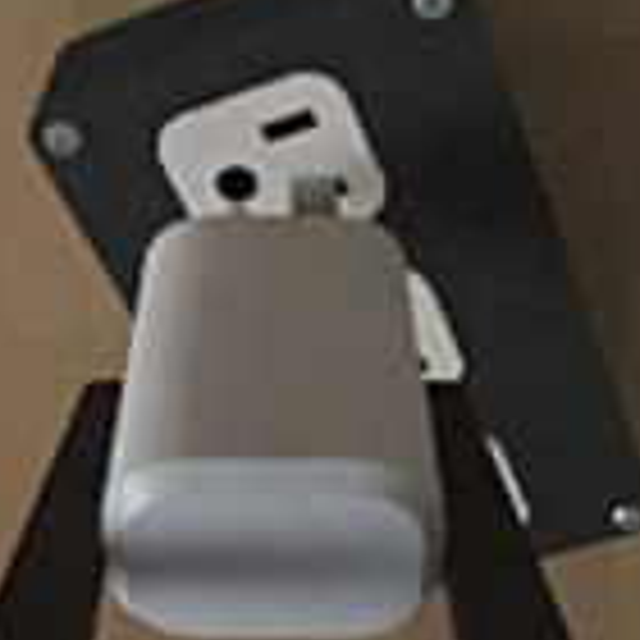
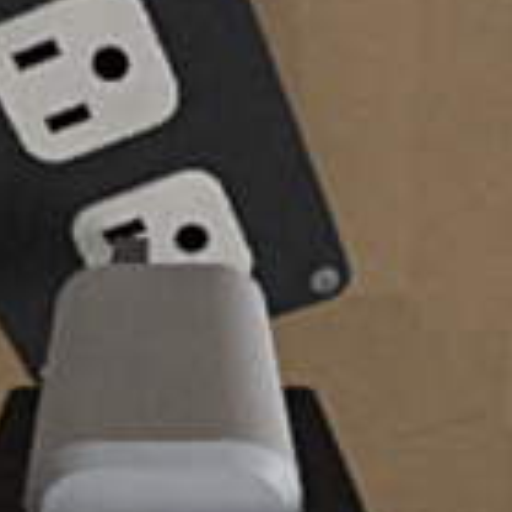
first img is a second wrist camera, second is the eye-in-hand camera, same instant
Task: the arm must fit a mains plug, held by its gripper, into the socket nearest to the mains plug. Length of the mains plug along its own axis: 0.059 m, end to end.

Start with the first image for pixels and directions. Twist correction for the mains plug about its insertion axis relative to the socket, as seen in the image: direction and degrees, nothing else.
counterclockwise 23°
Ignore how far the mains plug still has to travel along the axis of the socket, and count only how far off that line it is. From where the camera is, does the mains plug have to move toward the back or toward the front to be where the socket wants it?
front
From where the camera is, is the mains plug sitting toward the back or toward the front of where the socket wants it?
back
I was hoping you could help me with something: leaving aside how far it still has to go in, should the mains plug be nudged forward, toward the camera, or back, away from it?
forward
